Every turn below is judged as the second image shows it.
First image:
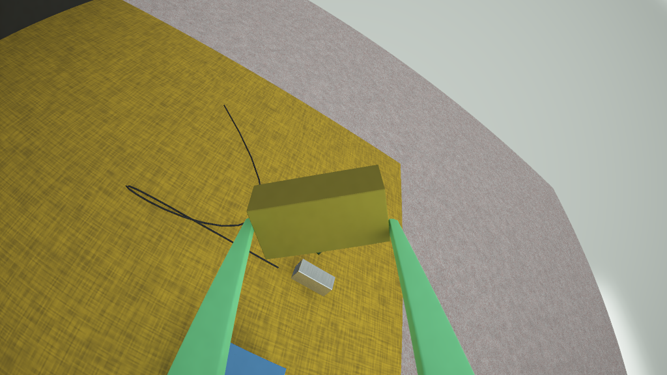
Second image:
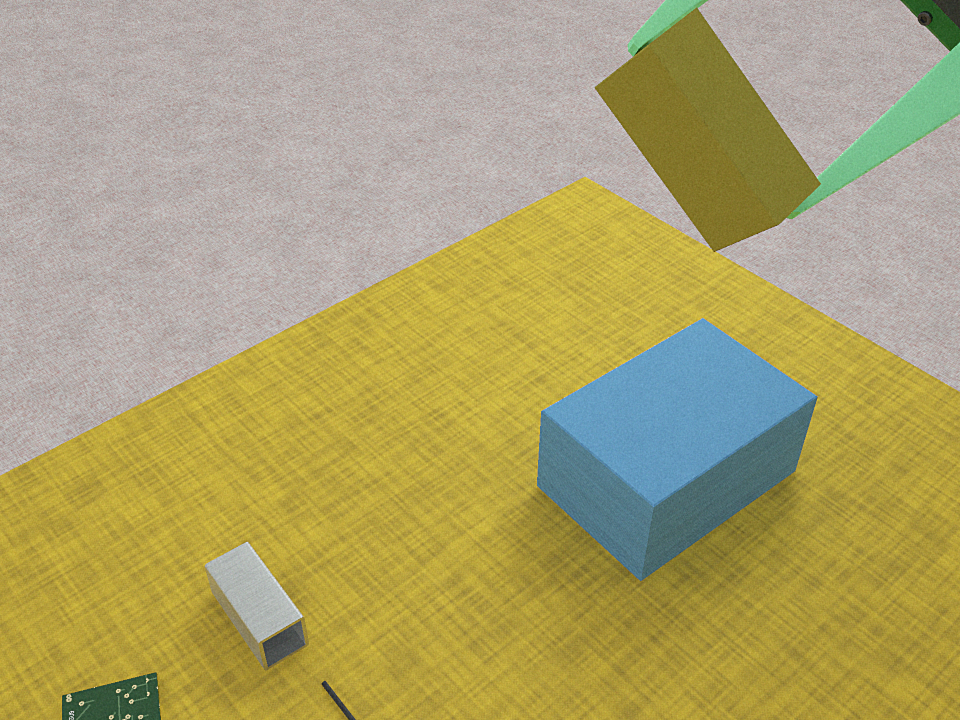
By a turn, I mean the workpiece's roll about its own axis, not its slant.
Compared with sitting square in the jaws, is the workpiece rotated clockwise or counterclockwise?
clockwise
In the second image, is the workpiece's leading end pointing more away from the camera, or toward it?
toward
